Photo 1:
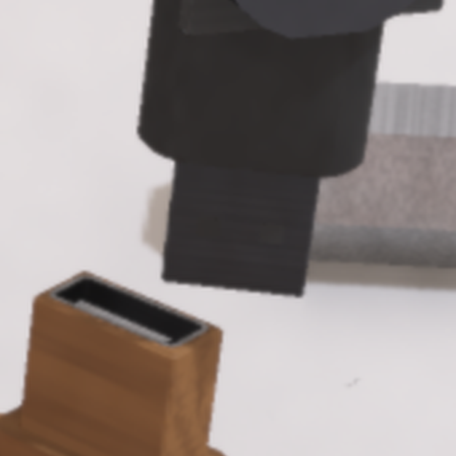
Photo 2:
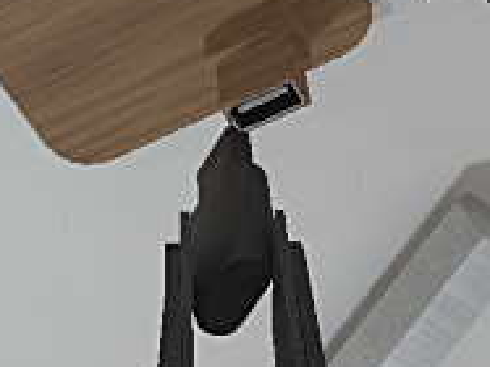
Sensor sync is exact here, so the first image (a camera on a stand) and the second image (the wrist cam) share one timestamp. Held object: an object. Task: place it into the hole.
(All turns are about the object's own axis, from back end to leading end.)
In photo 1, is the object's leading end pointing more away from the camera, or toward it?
away
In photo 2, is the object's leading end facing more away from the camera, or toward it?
away
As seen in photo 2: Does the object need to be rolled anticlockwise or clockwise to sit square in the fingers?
anticlockwise
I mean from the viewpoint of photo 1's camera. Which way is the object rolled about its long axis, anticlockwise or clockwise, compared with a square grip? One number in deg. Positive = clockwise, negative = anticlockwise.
28
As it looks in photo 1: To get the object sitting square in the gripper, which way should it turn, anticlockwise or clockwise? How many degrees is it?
anticlockwise, 28 degrees
